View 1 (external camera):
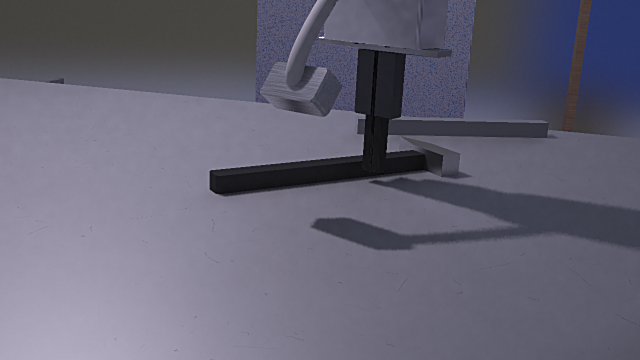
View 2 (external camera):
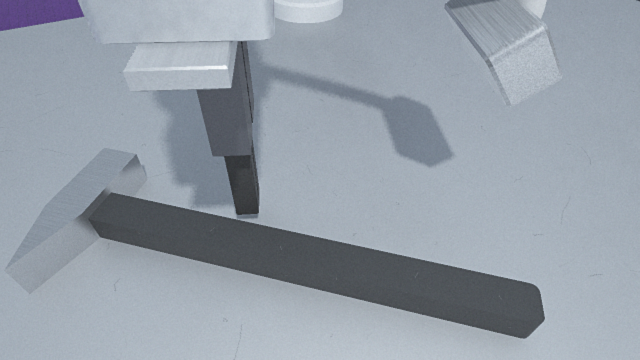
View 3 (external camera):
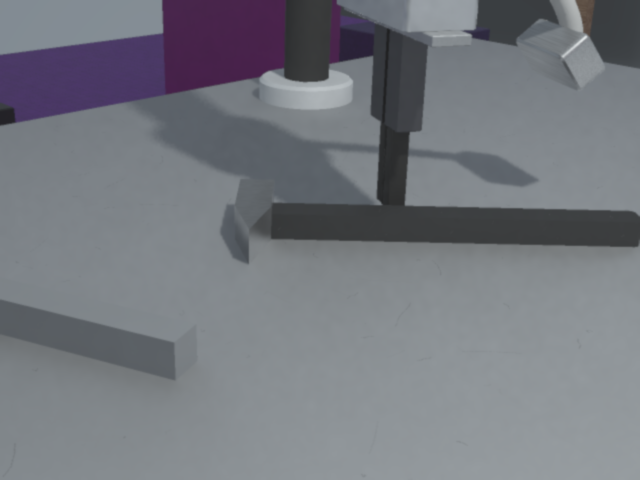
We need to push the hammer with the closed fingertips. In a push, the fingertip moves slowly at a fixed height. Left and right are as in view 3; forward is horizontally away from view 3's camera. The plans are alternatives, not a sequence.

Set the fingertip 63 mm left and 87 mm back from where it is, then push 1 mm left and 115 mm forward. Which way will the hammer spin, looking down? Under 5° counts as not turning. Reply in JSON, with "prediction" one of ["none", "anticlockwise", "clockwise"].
{"prediction": "anticlockwise"}

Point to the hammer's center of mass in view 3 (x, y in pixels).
(284, 215)

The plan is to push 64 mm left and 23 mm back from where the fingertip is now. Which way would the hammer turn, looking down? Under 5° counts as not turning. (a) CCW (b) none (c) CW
c

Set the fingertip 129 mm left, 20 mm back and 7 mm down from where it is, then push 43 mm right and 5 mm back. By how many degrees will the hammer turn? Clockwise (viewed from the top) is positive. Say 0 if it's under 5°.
0

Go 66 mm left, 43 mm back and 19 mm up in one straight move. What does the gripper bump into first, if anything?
The hammer

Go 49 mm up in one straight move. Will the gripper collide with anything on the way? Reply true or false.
false

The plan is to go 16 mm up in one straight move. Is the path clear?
Yes.

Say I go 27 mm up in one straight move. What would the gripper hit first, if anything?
Nothing
